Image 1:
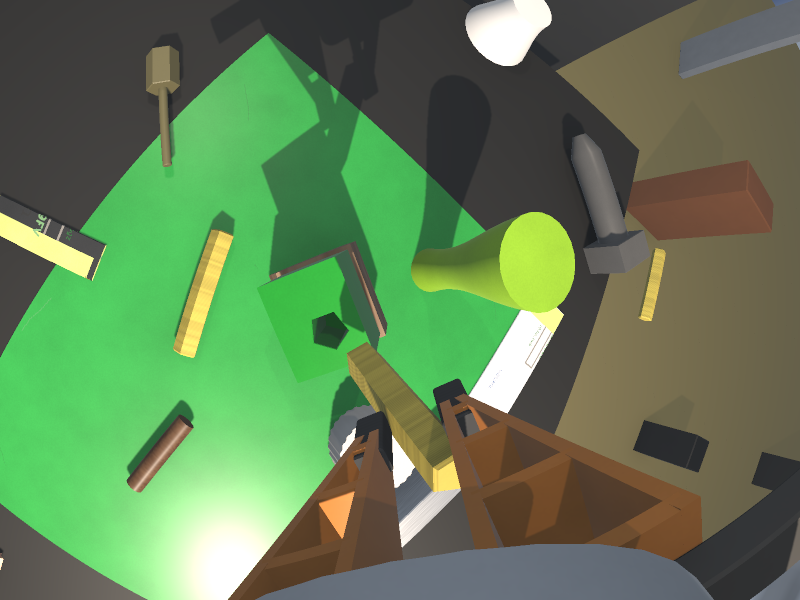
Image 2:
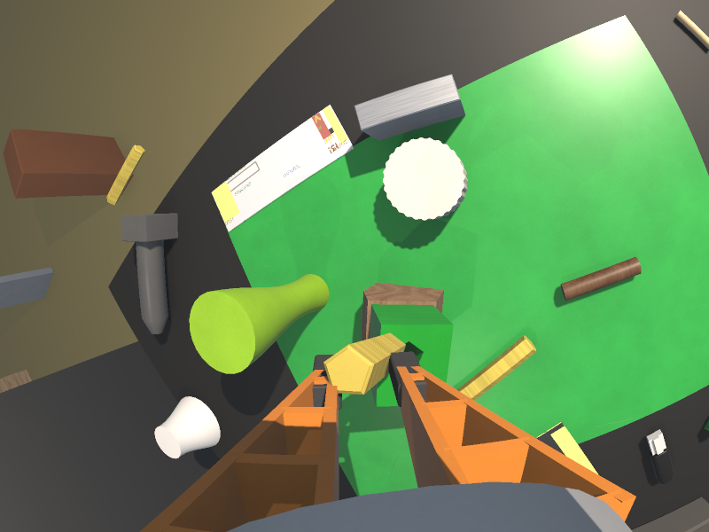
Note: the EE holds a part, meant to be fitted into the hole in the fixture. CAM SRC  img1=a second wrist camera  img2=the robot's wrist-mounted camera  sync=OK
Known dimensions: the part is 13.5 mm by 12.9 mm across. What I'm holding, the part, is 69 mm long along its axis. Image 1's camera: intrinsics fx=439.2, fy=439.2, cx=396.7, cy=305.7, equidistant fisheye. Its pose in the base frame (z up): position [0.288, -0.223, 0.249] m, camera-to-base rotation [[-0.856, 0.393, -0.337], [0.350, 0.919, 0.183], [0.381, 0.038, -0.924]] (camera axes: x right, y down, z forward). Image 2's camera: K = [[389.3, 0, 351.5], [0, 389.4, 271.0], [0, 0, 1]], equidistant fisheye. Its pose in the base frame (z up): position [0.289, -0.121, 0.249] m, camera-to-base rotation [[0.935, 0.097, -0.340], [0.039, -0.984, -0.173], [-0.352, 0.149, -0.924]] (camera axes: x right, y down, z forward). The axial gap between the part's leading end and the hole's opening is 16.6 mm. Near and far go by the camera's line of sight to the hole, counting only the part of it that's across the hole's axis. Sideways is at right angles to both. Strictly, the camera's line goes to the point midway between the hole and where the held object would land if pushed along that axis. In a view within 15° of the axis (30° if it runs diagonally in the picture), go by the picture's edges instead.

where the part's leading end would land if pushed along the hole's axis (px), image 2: (384, 336)
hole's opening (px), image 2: (407, 357)
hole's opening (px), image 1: (328, 330)
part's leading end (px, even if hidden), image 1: (362, 358)
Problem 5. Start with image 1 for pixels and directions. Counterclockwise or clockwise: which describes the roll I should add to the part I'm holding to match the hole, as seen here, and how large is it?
Clockwise, 3°.
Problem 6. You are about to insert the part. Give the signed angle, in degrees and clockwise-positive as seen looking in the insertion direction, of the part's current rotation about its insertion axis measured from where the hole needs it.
-3°
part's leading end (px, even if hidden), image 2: (390, 349)
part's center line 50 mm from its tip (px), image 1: (422, 433)
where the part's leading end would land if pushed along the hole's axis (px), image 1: (365, 345)
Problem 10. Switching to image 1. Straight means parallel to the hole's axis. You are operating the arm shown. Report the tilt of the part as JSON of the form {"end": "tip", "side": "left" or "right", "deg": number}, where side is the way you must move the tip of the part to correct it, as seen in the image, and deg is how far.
{"end": "tip", "side": "right", "deg": 25}
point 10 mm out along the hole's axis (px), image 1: (324, 337)
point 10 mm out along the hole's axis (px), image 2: (412, 365)
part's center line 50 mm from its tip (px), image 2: (364, 363)
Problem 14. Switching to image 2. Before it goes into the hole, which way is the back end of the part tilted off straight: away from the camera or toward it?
The back end is tilted 23° toward the camera.
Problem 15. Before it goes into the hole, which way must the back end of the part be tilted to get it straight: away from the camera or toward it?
The back end must be tilted 23° away from the camera.
